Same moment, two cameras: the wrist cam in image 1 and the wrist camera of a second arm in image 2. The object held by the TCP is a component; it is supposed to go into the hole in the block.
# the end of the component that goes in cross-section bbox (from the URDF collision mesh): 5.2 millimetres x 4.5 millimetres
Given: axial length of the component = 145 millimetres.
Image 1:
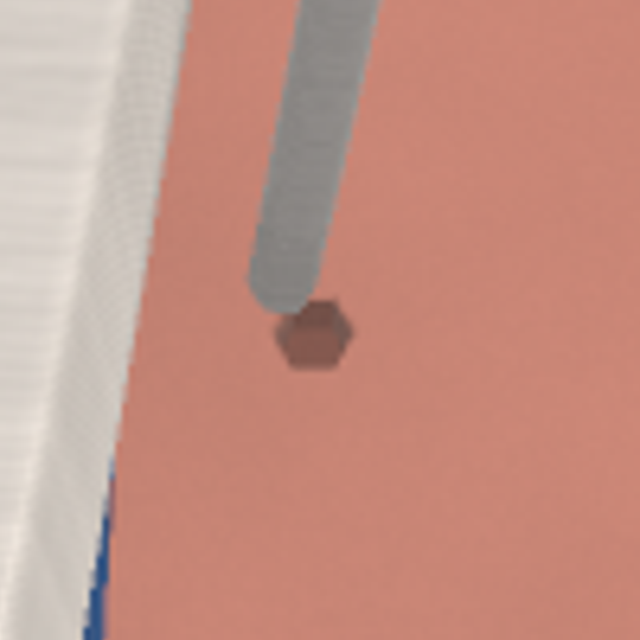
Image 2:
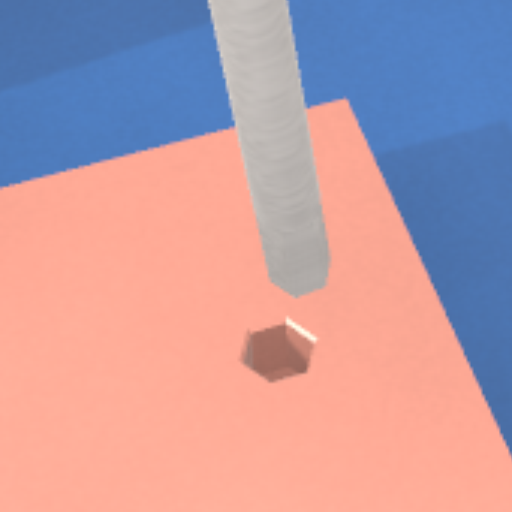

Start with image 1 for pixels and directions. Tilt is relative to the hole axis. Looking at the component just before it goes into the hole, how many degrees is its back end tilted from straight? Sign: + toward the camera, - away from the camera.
-6°

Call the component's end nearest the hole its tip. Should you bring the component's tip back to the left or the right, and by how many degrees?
The right, 6°

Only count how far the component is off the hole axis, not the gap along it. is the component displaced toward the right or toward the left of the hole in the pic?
toward the left
